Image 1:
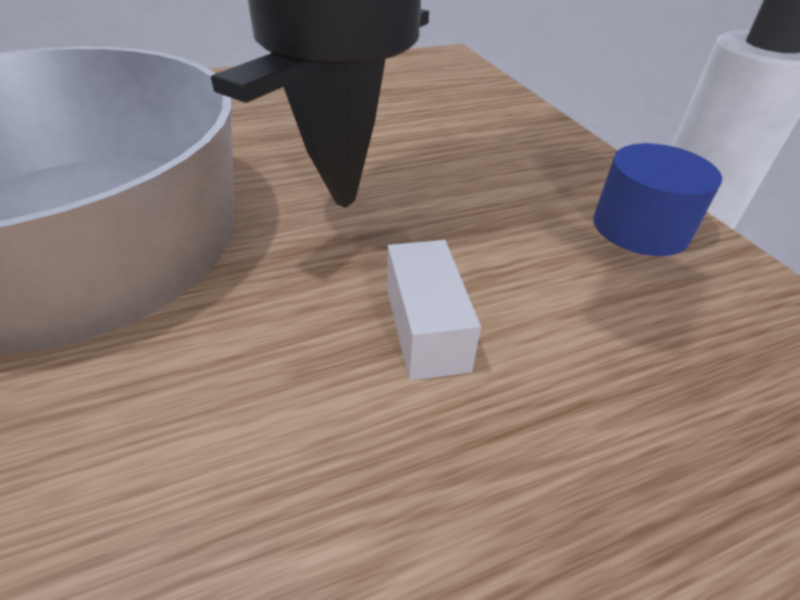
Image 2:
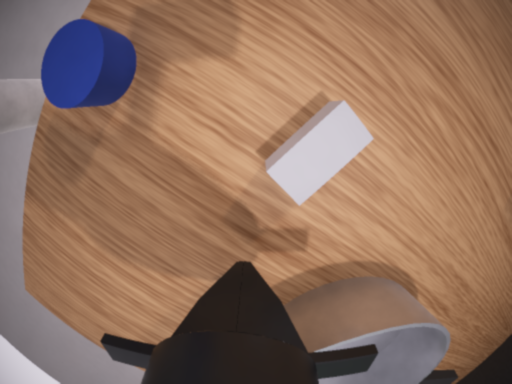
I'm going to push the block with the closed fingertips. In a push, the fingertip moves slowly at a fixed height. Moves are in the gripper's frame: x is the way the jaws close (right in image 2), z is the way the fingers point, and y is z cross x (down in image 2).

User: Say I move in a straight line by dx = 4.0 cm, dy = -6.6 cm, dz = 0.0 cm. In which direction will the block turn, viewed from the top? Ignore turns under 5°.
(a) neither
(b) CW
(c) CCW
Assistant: c

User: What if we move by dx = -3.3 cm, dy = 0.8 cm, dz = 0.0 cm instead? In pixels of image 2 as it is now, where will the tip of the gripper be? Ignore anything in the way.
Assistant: (195, 271)
